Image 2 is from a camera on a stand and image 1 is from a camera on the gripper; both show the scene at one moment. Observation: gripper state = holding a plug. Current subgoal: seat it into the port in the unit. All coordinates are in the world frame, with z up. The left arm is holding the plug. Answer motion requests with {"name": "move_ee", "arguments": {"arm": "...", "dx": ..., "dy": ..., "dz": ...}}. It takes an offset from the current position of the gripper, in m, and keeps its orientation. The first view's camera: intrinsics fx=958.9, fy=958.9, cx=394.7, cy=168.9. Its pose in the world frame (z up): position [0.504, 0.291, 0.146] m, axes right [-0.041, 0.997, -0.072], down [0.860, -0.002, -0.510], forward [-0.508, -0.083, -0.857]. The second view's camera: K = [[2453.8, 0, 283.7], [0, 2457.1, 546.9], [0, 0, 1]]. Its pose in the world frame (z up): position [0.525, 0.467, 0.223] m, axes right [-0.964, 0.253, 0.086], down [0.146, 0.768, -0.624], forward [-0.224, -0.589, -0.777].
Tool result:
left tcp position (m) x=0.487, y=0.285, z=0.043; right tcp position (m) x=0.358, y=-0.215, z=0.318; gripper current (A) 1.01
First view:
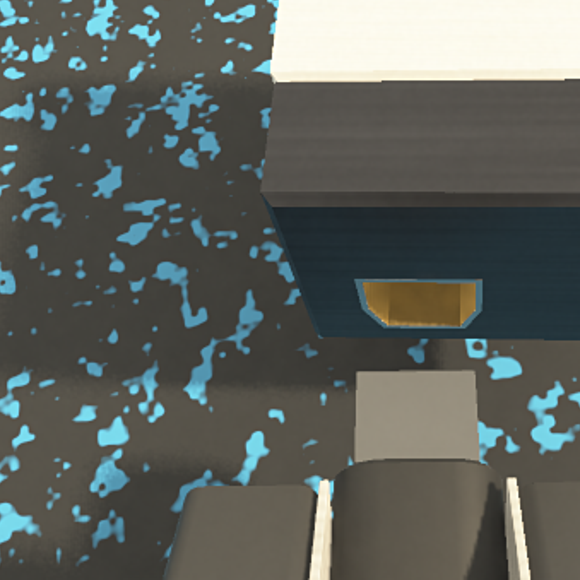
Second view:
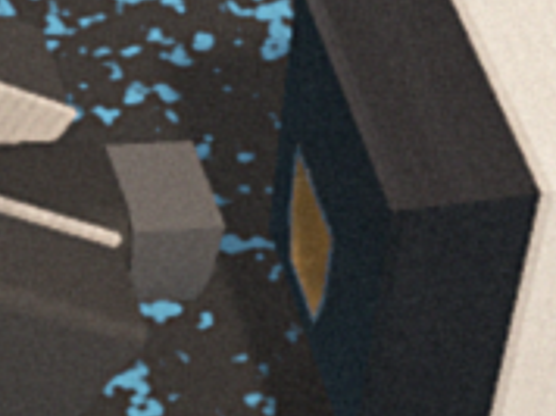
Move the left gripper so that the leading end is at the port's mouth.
{"name": "move_ee", "arguments": {"arm": "left", "dx": -0.013, "dy": 0.000, "dz": -0.004}}
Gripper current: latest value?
1.01 A
